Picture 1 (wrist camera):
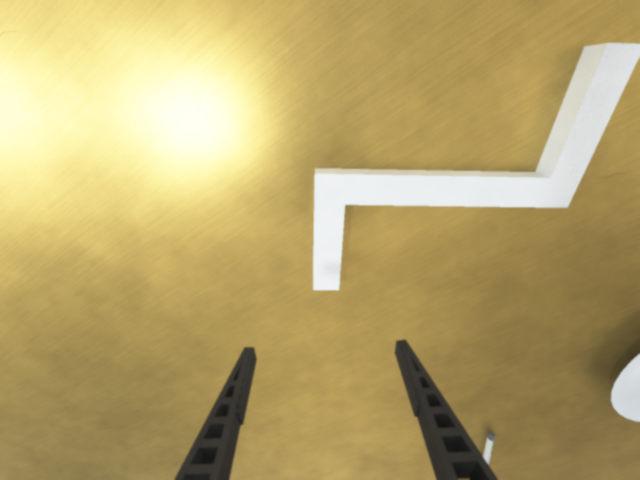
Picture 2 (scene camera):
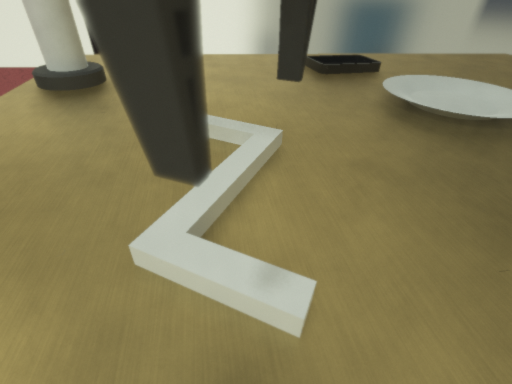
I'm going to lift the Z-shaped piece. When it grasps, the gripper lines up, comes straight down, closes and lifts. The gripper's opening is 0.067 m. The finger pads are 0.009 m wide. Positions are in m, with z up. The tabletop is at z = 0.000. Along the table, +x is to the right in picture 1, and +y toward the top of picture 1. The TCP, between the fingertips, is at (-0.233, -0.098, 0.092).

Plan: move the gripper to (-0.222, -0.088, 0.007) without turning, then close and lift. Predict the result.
It's held firmly, and lifts cleanly.
